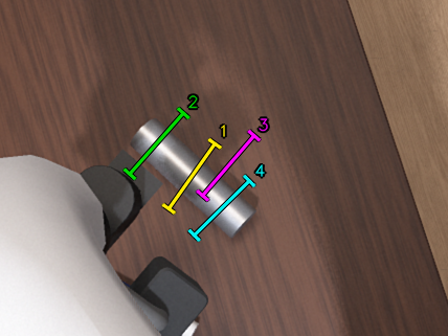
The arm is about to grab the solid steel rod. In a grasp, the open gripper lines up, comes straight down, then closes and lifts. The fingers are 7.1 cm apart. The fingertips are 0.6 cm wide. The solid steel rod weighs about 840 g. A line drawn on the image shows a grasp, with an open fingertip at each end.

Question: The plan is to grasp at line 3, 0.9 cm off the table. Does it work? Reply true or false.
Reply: false
